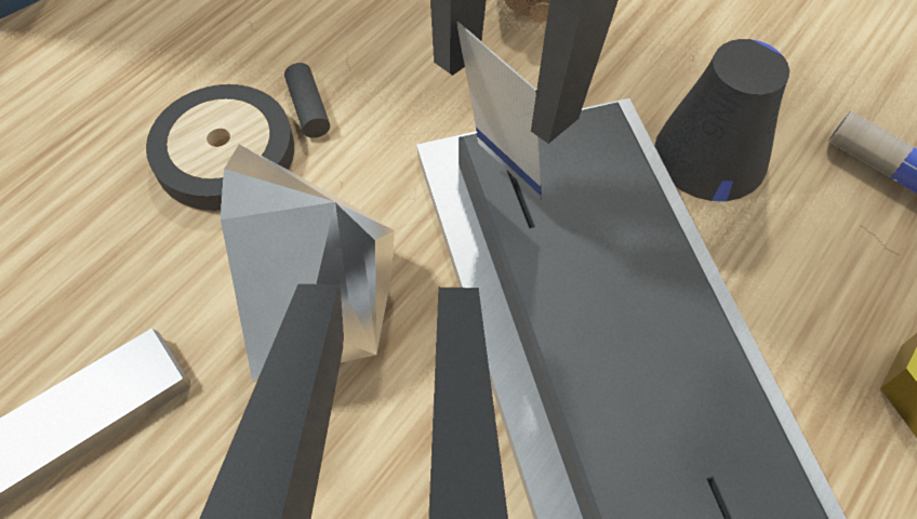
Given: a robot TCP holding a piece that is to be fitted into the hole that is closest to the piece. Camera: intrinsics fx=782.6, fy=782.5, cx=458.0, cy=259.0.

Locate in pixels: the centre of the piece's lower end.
[509, 171]
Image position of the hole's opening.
[517, 190]
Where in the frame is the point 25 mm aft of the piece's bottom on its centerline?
[504, 128]
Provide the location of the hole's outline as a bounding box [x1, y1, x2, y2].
[501, 154, 534, 228]
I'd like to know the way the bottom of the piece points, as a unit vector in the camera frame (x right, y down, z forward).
[0.12, 0.38, 0.92]
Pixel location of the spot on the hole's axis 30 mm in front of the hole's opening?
[524, 130]
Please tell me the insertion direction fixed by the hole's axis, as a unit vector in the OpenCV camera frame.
[0.00, 0.50, 0.86]
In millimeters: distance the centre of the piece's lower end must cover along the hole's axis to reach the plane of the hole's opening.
11.9 mm
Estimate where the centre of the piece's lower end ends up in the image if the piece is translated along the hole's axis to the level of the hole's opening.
[507, 193]
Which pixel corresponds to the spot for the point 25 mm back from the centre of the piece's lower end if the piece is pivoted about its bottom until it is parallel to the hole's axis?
[514, 118]
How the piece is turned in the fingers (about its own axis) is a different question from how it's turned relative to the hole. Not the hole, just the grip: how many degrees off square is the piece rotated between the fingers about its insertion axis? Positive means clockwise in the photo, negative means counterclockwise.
6°
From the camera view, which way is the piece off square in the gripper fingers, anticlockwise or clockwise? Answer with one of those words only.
clockwise
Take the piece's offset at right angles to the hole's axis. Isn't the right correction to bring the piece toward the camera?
No
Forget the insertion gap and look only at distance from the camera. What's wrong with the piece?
Too close to the camera.
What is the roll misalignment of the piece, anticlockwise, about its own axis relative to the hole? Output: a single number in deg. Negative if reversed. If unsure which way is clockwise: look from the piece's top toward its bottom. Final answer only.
+25
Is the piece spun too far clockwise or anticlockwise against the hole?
anticlockwise
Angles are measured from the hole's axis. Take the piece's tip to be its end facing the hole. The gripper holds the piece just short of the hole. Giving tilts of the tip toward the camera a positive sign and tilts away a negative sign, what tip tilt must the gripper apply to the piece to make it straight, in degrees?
+9°
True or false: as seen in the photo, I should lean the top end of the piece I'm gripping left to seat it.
False
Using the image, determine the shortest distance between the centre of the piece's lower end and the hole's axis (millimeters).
3.6
